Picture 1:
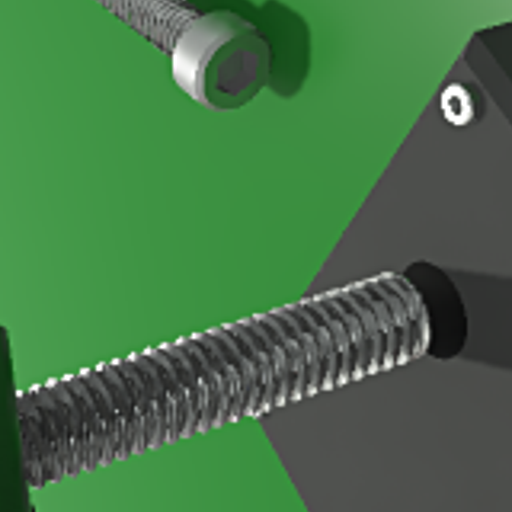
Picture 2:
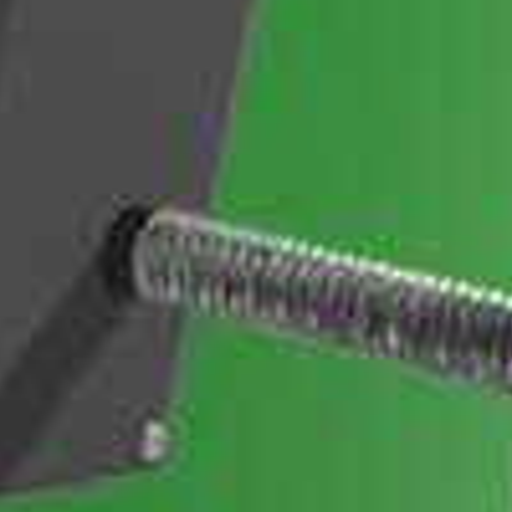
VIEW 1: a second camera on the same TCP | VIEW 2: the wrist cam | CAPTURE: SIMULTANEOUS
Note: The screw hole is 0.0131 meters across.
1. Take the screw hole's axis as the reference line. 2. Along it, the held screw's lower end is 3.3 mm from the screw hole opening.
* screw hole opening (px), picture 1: [431, 310]
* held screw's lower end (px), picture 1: [403, 315]
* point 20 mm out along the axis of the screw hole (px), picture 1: [298, 355]
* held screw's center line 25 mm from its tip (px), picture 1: [234, 371]
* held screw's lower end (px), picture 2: [157, 253]
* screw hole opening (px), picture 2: [130, 253]
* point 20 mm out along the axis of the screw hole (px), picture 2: [264, 288]
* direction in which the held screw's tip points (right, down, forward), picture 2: [-0.93, -0.24, 0.27]
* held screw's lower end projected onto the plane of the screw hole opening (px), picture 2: [135, 247]
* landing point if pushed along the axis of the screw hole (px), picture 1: [425, 307]
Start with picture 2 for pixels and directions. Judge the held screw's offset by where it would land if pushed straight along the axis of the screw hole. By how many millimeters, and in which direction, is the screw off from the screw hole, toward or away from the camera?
0.9 mm away from the camera
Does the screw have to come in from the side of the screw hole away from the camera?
Yes
